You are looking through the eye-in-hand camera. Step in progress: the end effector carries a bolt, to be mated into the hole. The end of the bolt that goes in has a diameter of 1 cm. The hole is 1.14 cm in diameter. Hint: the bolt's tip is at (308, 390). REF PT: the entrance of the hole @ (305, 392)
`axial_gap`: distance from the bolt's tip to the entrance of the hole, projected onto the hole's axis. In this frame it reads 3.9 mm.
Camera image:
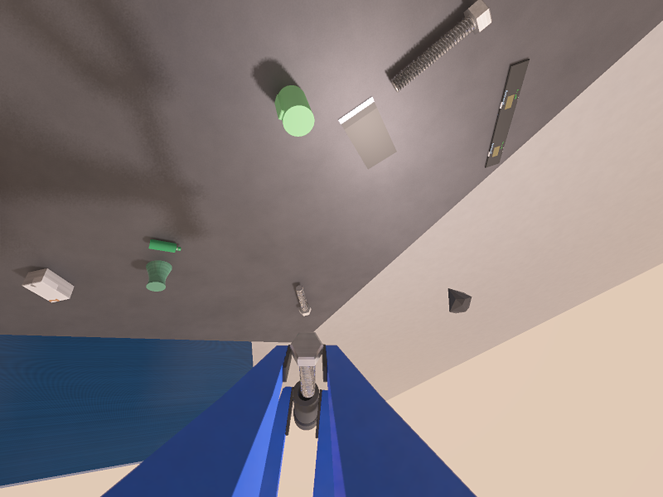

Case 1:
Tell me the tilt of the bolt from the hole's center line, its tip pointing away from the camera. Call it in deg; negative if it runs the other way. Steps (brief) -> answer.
Tip at (308, 390)
50 mm back along its center line: (307, 359)
If it were straight, that would be at (307, 359)
The difference has a component of 0.0 px away from the camera
At about 1.69 px/mm, that's 0.0 / 1.69 = 0.0 mm
Its tail end leans asin(0.0 / 50) = 0° that way
Answer: 0
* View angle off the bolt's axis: 19°
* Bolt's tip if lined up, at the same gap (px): (305, 390)
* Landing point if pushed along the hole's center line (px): (308, 392)
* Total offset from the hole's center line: 1.7 mm
